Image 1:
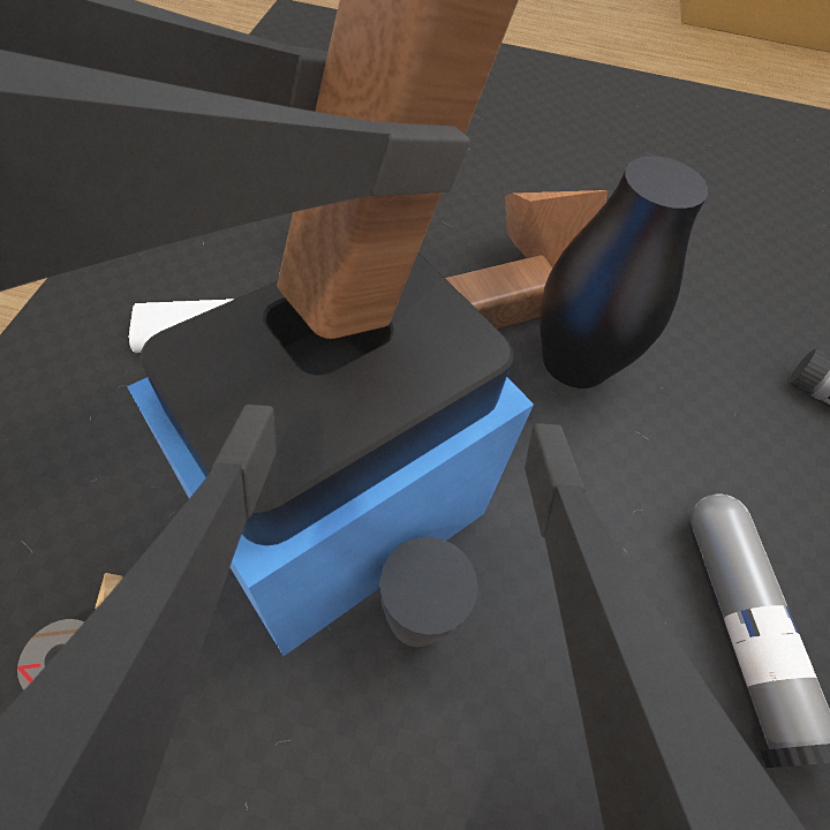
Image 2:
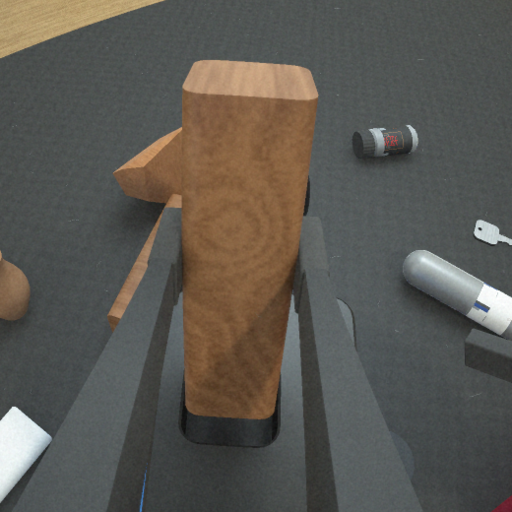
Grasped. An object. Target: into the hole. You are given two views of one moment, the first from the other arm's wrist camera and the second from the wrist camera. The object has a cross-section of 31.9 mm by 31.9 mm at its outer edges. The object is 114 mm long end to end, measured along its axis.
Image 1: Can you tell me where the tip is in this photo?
(334, 302)
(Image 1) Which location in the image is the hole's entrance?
(328, 322)
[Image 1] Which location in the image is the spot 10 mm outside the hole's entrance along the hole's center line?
(327, 303)
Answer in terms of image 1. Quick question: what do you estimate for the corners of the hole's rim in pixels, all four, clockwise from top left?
(257, 311), (343, 273), (399, 334), (311, 379)
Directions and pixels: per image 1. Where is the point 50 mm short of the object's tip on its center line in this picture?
(376, 166)
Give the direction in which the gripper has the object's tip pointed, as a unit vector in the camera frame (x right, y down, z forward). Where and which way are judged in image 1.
[-0.33, 0.66, 0.67]
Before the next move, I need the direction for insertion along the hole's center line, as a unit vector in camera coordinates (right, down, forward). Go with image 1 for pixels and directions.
[-0.08, 0.54, 0.84]
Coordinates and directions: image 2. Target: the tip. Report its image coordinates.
(231, 383)
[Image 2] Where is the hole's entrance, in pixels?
(230, 398)
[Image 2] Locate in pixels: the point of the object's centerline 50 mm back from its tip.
(238, 279)
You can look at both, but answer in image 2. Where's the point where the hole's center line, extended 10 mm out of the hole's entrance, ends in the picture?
(231, 389)
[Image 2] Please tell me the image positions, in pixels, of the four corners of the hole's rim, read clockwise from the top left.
(188, 353), (278, 359), (277, 446), (179, 439)
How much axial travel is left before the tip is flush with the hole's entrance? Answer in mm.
8.4 mm
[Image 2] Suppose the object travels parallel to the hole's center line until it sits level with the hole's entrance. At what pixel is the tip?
(230, 391)
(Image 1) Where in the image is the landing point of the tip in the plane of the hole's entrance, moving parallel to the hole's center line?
(335, 319)
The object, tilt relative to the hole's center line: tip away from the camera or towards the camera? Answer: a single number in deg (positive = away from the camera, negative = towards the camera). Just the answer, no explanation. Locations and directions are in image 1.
-10
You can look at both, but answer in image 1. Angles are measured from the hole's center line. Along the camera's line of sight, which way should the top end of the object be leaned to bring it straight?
Toward the camera
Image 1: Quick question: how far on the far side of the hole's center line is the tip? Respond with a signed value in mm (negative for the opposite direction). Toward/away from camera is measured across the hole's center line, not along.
1.7
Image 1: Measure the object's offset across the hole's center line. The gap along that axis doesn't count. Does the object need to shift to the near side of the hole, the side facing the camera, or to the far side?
near
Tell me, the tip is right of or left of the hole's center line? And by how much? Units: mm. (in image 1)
right, 2.5 mm
